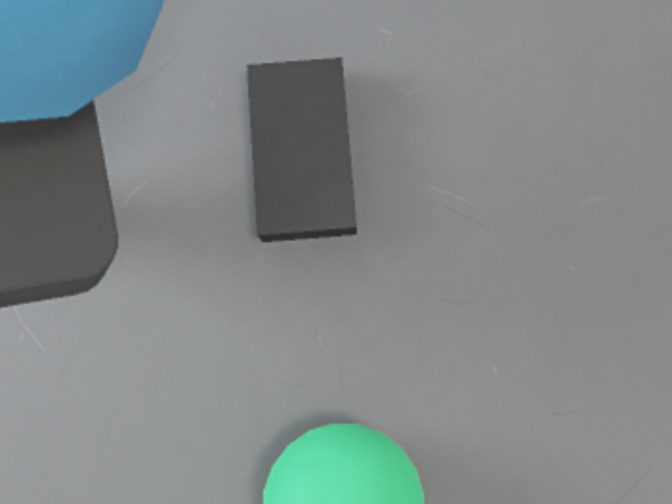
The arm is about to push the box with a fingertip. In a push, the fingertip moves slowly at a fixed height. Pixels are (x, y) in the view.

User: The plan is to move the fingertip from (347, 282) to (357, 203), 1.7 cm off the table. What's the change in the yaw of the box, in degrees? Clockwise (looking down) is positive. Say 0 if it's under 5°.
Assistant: -17
